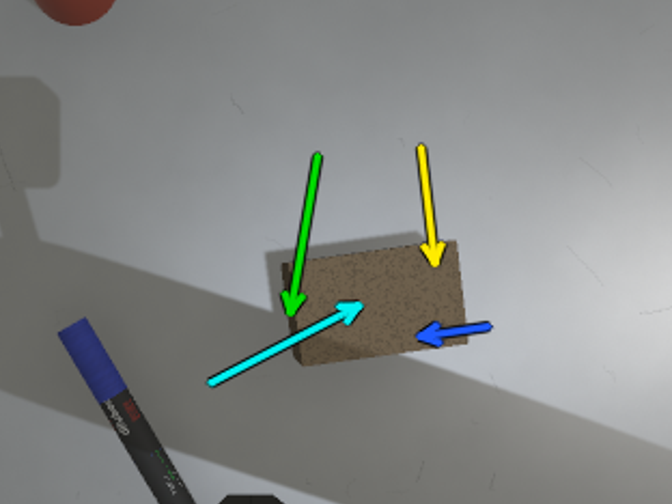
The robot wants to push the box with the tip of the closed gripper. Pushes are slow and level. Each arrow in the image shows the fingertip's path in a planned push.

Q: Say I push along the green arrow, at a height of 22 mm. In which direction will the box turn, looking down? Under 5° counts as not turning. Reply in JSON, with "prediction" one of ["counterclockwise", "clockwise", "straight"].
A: {"prediction": "counterclockwise"}
